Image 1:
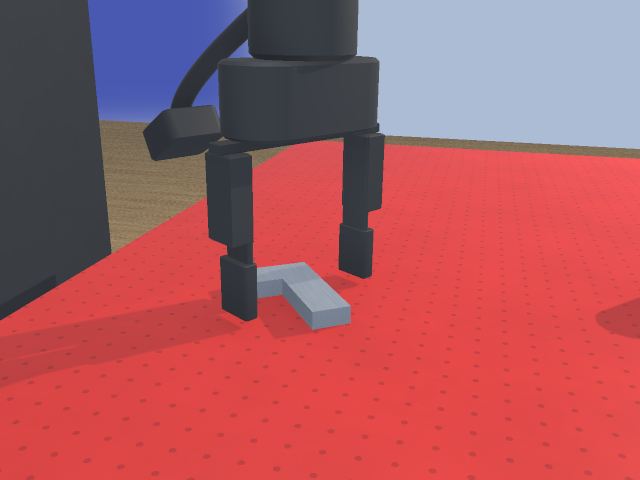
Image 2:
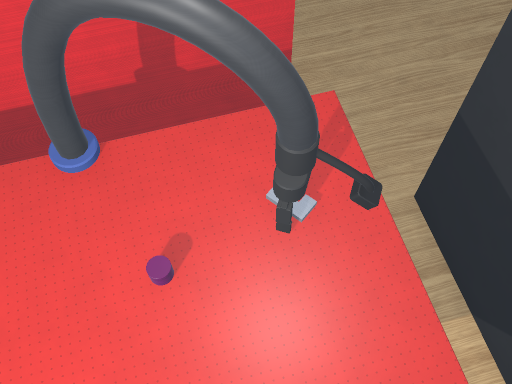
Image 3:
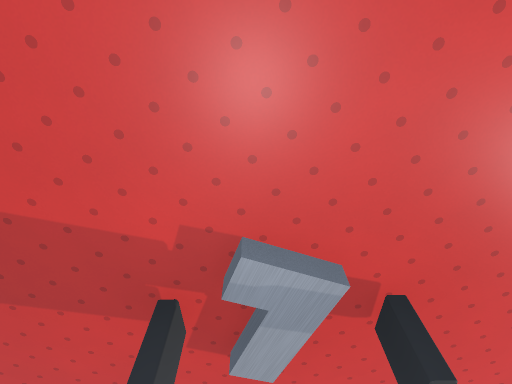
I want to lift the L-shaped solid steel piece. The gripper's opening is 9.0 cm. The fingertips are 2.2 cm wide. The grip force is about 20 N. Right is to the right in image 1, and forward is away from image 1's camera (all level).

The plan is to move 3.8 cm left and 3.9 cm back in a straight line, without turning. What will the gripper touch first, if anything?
The L-shaped solid steel piece
